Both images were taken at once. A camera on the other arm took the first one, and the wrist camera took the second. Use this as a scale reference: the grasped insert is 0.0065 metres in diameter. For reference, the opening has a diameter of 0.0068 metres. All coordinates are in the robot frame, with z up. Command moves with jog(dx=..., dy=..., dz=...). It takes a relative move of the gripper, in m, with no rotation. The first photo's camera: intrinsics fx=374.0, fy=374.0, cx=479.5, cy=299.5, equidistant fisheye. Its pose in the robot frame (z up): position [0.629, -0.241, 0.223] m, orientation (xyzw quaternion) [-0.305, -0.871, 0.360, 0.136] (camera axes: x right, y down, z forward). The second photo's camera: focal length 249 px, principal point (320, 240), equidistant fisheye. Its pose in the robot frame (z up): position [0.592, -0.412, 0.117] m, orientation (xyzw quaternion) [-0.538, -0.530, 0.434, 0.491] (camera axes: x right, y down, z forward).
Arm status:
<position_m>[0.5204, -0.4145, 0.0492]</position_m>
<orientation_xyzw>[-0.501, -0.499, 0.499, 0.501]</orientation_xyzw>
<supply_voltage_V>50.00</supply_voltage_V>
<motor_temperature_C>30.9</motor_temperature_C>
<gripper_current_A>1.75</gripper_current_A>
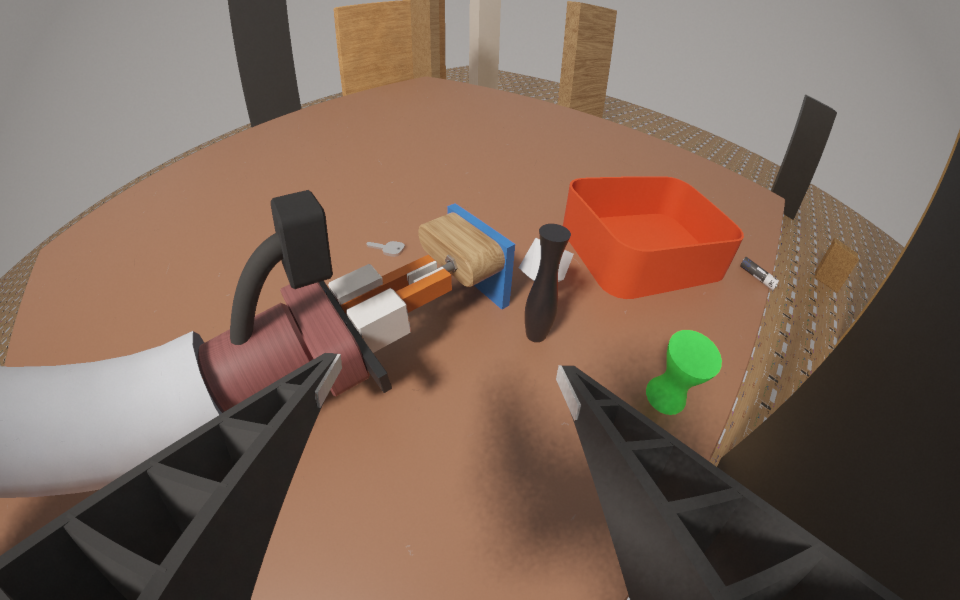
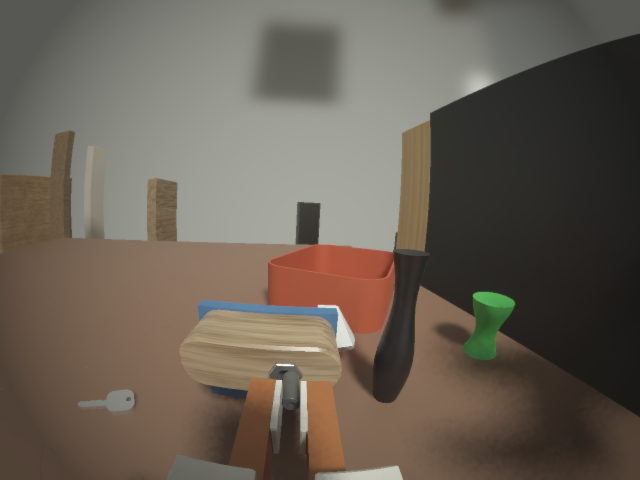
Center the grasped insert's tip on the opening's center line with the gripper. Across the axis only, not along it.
jog(dx=0.0000, dy=-0.0023, dz=0.0000)

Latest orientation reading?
[-0.501, -0.499, 0.499, 0.501]
